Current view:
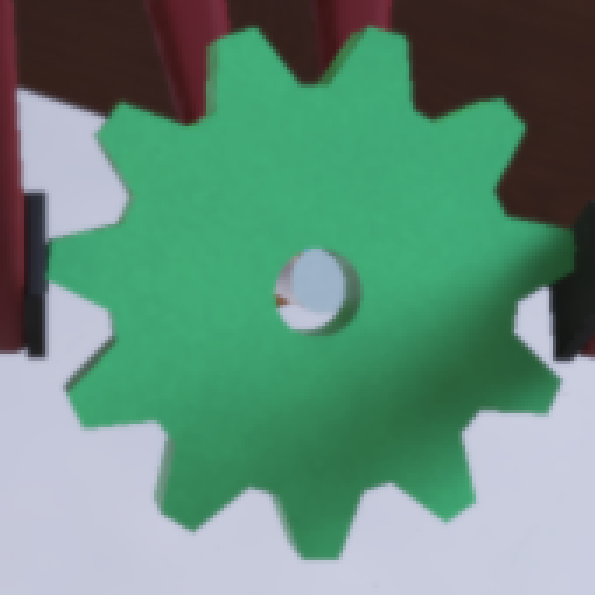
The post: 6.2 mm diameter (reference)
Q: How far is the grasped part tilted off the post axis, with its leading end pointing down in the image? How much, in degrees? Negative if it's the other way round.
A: 0
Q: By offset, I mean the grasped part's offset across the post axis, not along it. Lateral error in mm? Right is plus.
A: -4.4 mm
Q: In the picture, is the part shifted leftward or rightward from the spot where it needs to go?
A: It's shifted leftward.
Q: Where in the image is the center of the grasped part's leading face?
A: [304, 287]
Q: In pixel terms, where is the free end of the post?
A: [325, 279]
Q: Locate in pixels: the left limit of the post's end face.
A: [291, 279]
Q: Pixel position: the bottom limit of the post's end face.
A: [325, 313]
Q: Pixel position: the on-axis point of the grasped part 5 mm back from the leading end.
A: [314, 291]
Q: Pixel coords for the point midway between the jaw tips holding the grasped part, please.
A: [302, 311]
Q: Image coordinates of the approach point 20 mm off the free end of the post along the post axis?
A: [358, 291]
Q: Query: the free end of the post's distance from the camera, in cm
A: 17.2 cm
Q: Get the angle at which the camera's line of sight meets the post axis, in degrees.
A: 8°
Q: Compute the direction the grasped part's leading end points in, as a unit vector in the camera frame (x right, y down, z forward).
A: [-0.02, -0.08, 1.00]
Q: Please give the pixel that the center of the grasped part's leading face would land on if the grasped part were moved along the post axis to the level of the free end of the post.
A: [276, 276]
